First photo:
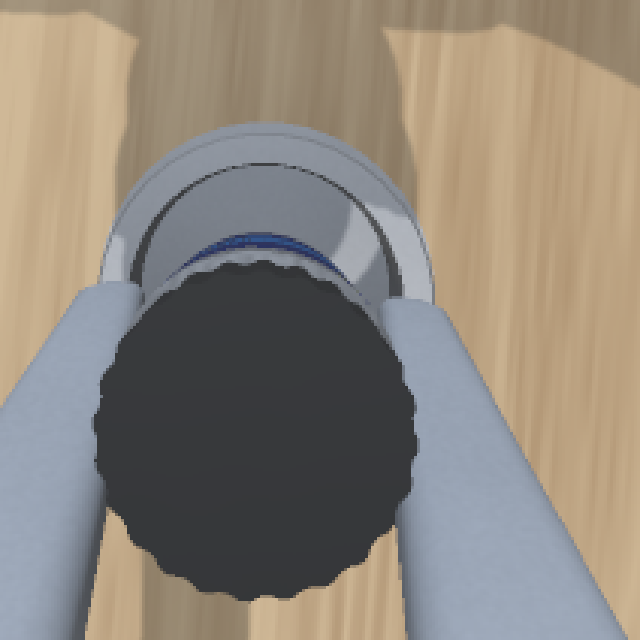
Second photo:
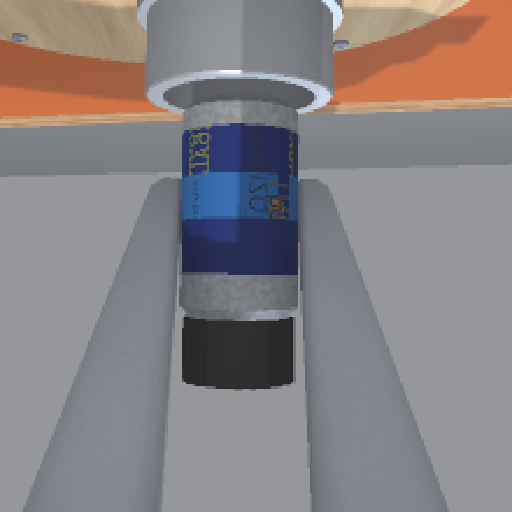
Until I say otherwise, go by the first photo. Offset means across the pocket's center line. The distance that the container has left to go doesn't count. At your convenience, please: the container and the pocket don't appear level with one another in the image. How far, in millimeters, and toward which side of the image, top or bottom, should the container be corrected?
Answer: Toward the top, 3.6 mm
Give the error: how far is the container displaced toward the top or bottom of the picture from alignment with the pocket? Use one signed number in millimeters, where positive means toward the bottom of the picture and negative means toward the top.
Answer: +3.6 mm
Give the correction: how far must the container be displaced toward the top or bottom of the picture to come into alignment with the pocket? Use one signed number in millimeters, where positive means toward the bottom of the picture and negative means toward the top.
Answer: -3.6 mm
